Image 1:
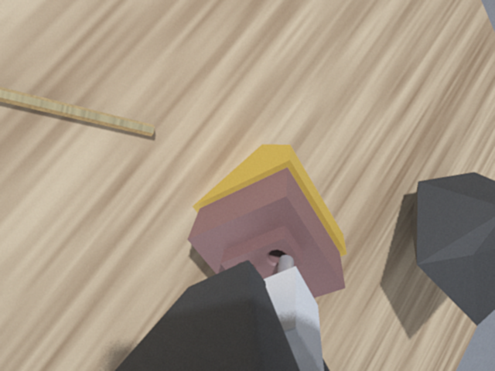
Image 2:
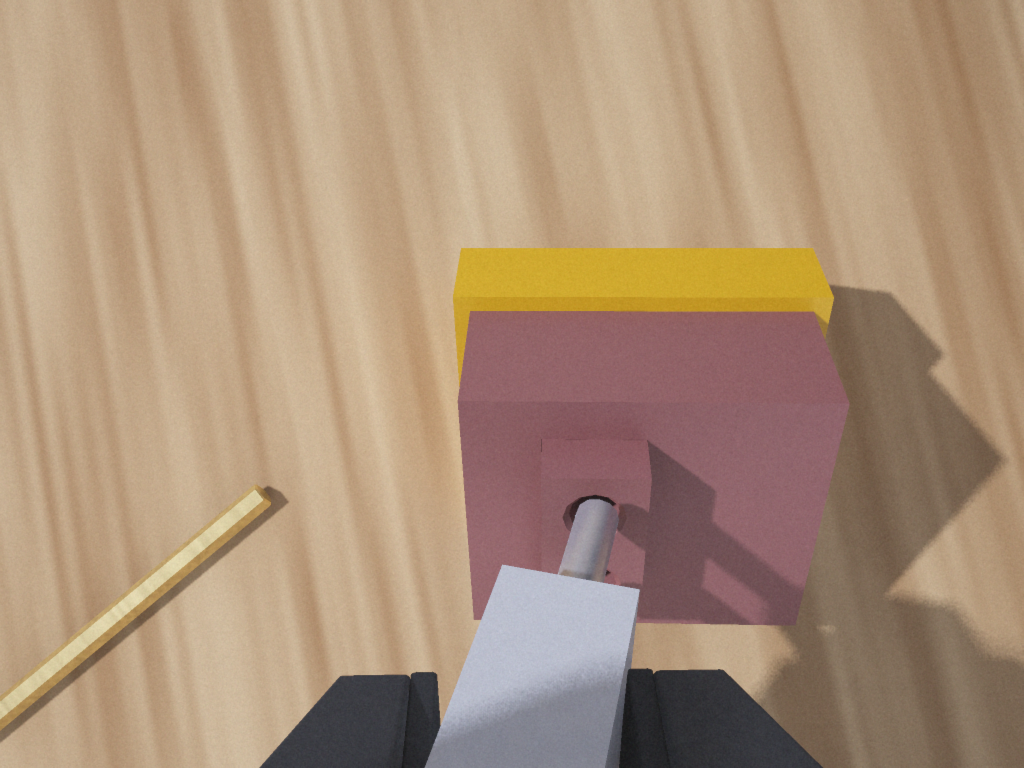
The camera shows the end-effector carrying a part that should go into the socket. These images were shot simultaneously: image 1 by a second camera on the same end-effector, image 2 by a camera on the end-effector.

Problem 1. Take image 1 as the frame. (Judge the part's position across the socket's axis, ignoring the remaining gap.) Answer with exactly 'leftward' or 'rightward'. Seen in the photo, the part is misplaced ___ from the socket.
rightward

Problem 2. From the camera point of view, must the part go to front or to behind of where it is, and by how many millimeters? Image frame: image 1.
To behind, 1.9 mm

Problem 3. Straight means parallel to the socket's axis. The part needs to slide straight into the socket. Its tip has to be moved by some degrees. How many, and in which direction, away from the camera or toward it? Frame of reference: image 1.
13 degrees, toward the camera.

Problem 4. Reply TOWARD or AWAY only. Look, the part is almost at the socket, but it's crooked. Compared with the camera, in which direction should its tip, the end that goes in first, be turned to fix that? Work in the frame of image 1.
TOWARD

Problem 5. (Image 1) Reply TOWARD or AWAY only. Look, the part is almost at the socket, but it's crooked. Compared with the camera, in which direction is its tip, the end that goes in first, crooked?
AWAY

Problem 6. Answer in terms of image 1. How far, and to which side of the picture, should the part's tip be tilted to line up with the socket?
2° to the left
